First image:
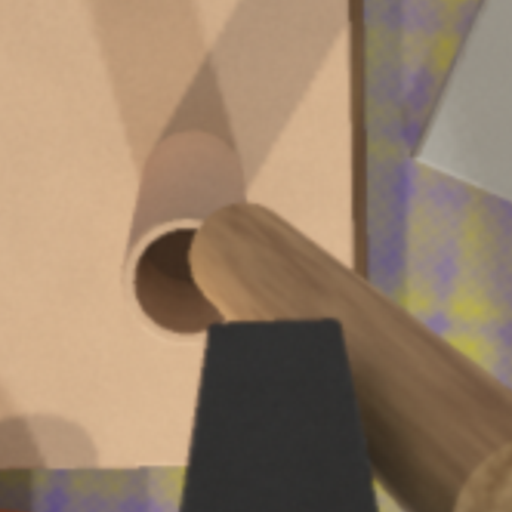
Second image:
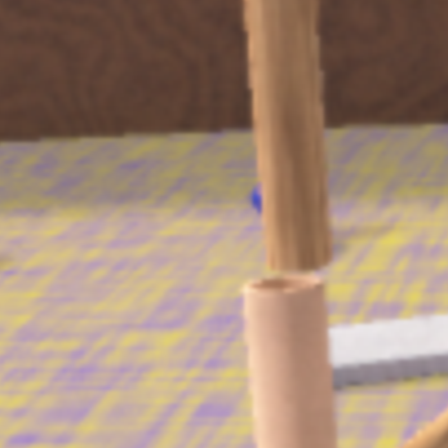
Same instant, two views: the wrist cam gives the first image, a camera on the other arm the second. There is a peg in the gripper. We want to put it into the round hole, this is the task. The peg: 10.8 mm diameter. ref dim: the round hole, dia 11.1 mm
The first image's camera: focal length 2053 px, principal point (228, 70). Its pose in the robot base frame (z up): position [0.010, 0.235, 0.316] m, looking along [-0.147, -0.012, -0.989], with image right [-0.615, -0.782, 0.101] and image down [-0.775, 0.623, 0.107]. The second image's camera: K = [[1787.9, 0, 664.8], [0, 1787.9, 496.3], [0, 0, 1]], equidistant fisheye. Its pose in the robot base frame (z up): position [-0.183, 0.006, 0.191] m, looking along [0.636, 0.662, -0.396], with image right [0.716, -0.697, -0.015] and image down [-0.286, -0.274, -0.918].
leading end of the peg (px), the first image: (243, 255)
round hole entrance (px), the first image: (187, 281)
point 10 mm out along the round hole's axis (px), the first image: (186, 303)
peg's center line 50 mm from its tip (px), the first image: (377, 377)
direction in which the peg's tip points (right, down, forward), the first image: [-0.20, -0.10, 0.98]
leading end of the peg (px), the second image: (300, 260)
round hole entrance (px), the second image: (283, 283)
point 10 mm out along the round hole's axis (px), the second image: (279, 223)
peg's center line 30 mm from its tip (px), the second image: (286, 80)
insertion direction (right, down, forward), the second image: [0.03, 0.95, 0.31]
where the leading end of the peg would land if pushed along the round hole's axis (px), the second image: (302, 288)
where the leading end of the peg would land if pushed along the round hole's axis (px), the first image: (242, 247)

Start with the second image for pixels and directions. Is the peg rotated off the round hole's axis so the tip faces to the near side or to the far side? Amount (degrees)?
far side, 10.9°

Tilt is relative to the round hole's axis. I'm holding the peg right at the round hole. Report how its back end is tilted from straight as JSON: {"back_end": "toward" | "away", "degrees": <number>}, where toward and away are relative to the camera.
{"back_end": "toward", "degrees": 10.9}

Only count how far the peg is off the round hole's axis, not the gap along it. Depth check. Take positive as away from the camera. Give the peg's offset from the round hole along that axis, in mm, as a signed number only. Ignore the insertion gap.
-6.0

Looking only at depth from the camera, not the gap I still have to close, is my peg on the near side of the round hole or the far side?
It's on the near side.

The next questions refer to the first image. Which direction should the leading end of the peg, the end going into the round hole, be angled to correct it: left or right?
right
